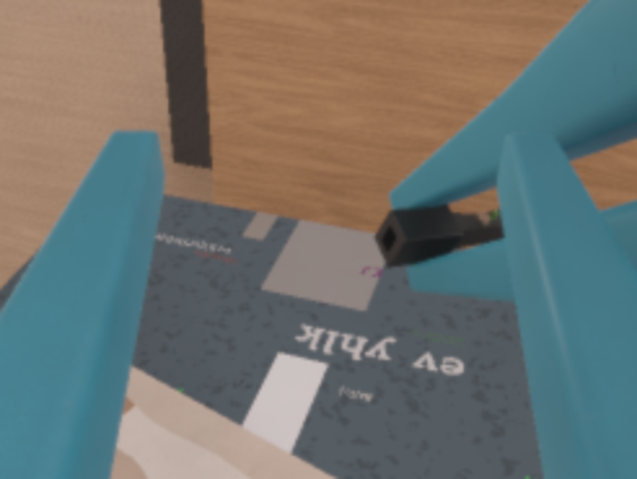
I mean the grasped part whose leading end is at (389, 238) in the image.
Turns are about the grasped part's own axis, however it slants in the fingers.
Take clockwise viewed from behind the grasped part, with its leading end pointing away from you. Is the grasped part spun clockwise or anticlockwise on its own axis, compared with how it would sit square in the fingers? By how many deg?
26° clockwise
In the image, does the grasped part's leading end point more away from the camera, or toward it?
Toward
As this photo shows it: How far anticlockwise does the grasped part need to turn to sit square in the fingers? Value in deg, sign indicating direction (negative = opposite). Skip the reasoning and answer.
-26
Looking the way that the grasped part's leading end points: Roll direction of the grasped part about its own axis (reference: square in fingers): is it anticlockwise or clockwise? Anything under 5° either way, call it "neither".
Clockwise
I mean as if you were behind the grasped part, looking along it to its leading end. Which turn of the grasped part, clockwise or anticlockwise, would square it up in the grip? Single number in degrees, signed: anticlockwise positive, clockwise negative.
26
